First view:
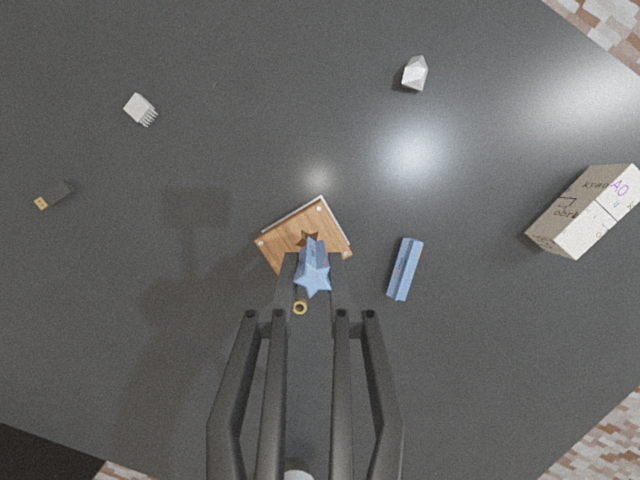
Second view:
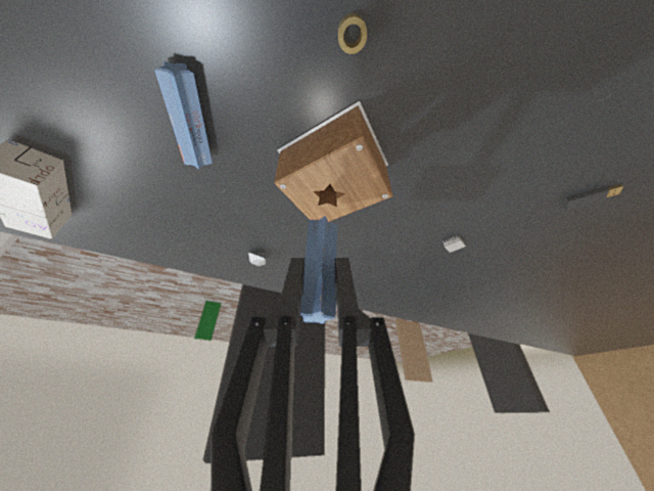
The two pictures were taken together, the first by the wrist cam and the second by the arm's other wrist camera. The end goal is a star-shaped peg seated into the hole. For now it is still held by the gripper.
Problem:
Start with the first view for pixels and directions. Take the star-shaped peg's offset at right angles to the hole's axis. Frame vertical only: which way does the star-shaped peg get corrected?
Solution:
Toward the bottom
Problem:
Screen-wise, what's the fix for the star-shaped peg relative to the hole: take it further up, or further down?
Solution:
Take it further down on the screen.
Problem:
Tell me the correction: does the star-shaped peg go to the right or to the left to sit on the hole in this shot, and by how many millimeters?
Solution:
To the left, 5.3 millimeters
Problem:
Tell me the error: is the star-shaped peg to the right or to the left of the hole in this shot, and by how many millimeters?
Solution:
To the right, 5.3 millimeters
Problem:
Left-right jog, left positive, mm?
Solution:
5.3 mm
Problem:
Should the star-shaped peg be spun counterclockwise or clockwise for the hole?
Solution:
Counterclockwise
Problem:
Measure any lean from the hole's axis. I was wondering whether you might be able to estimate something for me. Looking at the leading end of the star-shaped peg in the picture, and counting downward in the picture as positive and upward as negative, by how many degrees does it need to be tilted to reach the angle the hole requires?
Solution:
-2°
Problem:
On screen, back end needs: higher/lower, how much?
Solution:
Lower, 2°
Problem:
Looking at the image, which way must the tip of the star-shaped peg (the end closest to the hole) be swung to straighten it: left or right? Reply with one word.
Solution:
right
